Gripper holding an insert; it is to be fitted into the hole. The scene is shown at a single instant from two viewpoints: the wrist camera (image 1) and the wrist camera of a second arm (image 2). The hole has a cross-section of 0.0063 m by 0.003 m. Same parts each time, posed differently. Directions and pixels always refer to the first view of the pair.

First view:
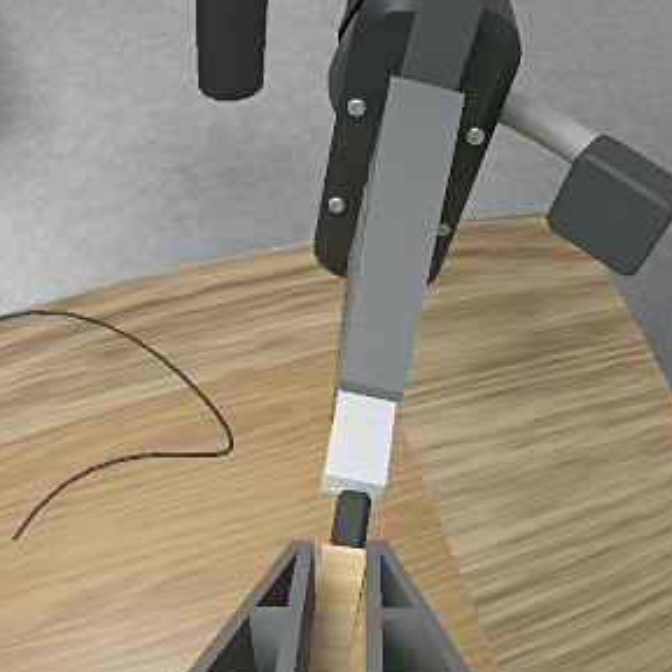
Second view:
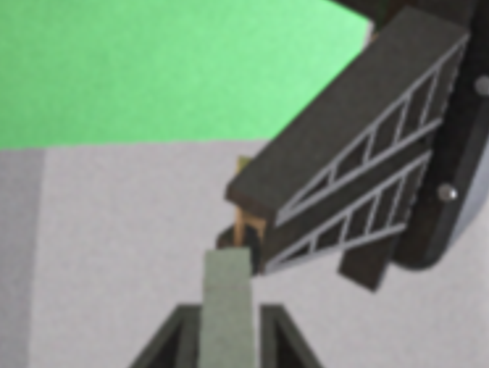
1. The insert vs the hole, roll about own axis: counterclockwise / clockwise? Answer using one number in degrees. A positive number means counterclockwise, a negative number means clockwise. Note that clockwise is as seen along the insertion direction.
+10
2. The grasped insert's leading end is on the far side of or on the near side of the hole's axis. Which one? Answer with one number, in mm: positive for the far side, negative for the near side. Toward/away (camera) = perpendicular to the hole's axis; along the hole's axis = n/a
-4.0
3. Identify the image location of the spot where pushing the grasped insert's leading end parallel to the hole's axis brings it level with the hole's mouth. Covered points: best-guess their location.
(357, 479)

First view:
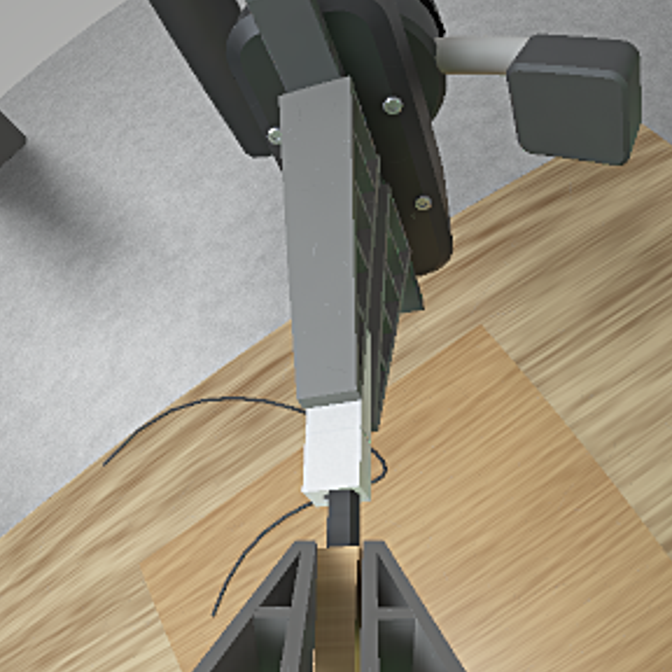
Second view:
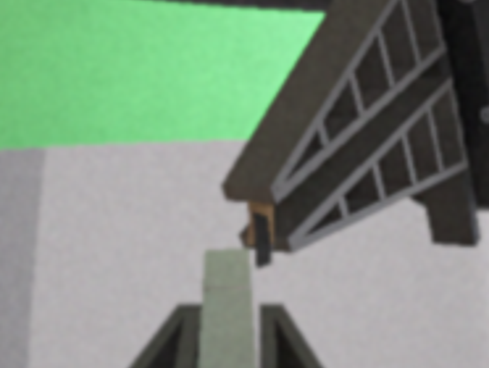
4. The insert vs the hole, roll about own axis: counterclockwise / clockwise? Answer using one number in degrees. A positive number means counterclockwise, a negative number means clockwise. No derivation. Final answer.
-1
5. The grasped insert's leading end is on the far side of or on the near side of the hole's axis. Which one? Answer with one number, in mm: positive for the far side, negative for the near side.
-6.6
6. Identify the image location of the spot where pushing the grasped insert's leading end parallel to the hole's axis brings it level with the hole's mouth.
(342, 481)

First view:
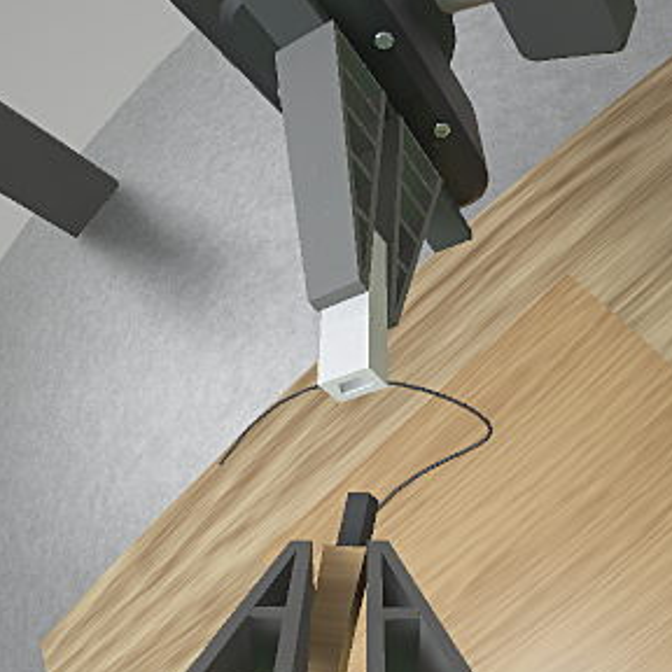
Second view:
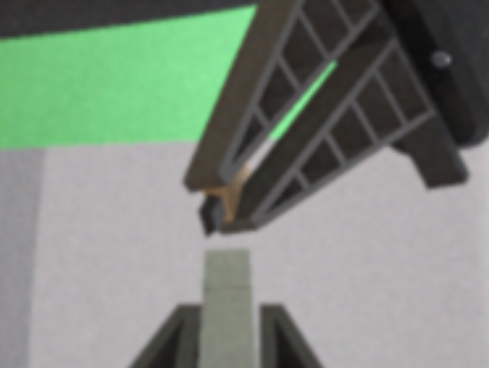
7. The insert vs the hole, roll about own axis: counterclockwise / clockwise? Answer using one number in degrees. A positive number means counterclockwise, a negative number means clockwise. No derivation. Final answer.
-15
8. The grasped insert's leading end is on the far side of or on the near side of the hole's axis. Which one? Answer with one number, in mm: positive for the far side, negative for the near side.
+3.4
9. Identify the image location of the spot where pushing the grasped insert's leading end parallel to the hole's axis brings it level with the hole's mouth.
(362, 395)
